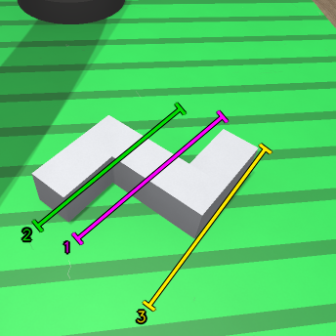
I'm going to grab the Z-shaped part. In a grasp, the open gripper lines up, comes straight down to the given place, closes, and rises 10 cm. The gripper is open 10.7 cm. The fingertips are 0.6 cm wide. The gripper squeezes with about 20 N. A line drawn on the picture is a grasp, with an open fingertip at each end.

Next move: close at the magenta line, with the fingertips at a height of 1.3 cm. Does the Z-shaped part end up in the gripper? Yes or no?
Yes
